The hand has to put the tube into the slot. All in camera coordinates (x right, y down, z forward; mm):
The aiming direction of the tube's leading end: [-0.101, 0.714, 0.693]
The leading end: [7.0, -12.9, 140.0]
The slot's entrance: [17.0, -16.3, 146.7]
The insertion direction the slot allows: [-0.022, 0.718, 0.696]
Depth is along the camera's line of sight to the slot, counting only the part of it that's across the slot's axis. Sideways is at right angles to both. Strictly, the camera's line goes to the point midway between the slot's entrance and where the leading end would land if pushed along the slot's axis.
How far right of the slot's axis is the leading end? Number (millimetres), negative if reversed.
-9.1
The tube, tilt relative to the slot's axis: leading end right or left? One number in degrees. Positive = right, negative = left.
-4.5
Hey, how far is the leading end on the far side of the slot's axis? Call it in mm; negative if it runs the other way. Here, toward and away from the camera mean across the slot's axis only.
-8.3
